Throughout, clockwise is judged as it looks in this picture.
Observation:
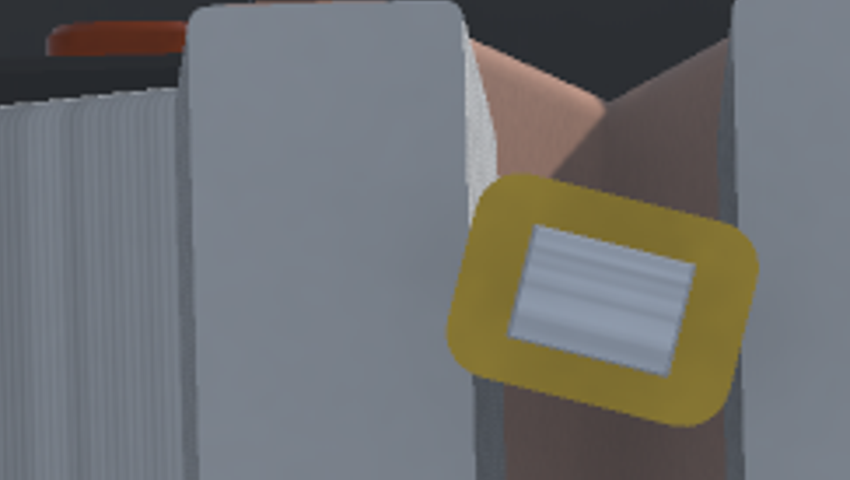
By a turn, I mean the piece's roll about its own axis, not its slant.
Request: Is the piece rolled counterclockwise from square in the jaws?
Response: no

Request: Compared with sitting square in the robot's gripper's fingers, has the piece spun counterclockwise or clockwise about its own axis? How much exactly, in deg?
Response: clockwise, 16 degrees

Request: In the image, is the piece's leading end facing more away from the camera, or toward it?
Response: toward
